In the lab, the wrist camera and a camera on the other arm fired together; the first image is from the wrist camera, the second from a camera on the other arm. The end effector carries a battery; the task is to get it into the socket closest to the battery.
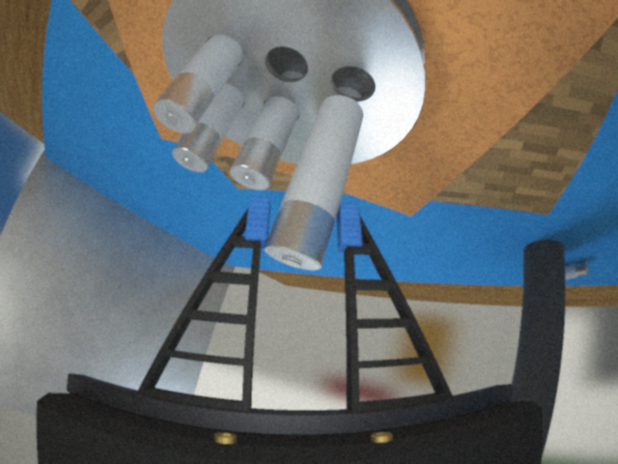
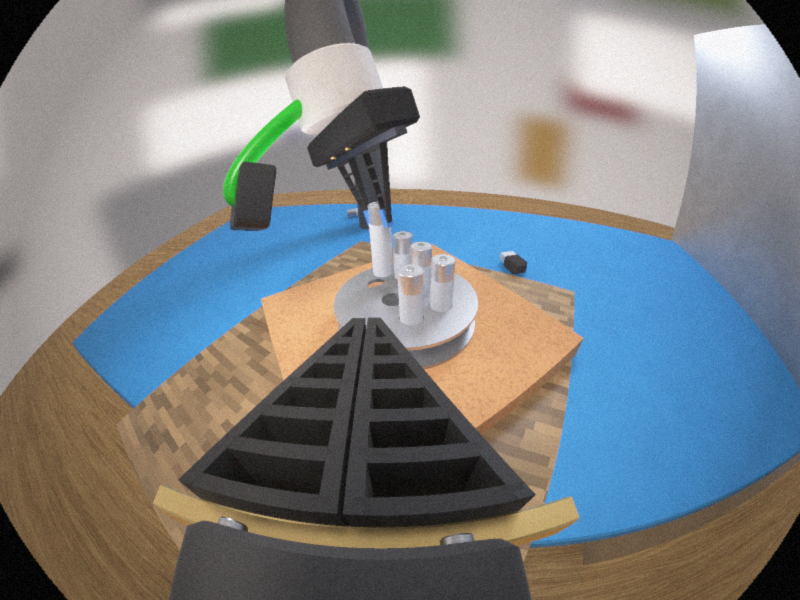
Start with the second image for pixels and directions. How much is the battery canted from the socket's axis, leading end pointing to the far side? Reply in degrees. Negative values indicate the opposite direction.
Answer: 1.0
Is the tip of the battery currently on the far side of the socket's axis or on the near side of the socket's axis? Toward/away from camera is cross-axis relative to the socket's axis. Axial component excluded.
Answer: far side
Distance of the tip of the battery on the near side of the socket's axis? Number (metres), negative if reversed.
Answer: -0.002
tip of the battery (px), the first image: [342, 111]
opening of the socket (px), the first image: [353, 84]
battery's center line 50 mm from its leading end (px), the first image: [306, 216]
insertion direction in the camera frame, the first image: [0.27, -0.89, 0.36]
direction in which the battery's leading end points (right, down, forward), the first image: [0.29, -0.89, 0.36]
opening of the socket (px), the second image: [377, 284]
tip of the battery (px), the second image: [383, 272]
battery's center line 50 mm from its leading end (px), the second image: [379, 221]
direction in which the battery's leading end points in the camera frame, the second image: [0.02, 0.82, 0.58]
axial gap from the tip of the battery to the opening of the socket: 0.011 m
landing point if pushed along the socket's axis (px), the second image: [384, 282]
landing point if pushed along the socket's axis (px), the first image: [347, 95]
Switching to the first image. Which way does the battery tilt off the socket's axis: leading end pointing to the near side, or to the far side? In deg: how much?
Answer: far side, 0.1°
